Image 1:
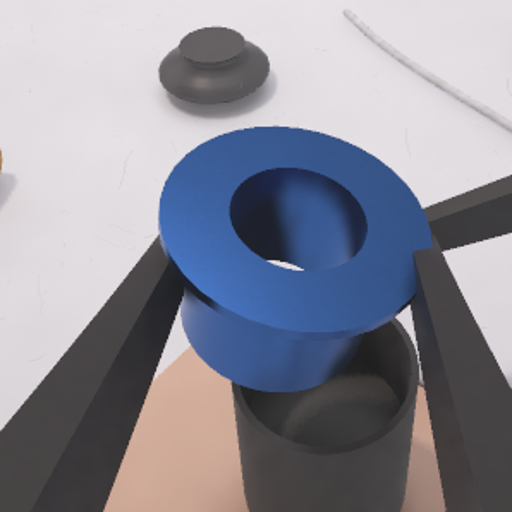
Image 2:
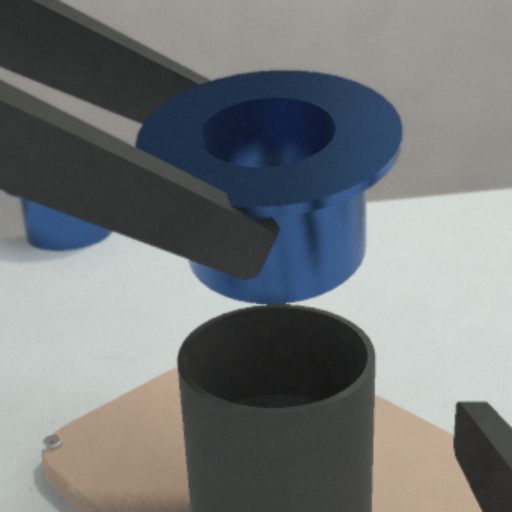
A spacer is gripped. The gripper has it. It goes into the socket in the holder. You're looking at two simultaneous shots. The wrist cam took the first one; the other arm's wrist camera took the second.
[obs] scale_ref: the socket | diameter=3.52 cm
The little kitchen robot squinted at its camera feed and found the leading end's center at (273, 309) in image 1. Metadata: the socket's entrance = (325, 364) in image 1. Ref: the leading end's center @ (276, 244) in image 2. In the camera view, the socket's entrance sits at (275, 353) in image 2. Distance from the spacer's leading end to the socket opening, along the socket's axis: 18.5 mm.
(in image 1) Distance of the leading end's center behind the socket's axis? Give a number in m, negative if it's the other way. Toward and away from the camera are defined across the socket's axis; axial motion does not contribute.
0.000
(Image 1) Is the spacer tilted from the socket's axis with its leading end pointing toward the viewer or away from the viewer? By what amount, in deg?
0.9° away
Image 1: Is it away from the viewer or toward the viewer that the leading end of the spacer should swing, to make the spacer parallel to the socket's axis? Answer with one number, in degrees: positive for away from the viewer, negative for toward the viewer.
-0.9
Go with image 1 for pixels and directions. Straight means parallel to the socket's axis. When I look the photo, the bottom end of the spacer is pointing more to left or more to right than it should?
left
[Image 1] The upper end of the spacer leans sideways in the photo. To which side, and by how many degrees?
Right, 12.1°
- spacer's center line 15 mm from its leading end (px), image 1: (288, 256)
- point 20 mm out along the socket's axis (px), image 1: (325, 301)
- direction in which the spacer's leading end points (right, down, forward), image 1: [-0.22, 0.78, 0.58]
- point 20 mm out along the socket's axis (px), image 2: (272, 260)
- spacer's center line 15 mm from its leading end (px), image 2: (271, 180)
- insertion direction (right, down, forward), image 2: [0.04, 0.90, 0.43]
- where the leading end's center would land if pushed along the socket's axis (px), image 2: (278, 326)
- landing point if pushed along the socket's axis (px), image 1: (276, 367)
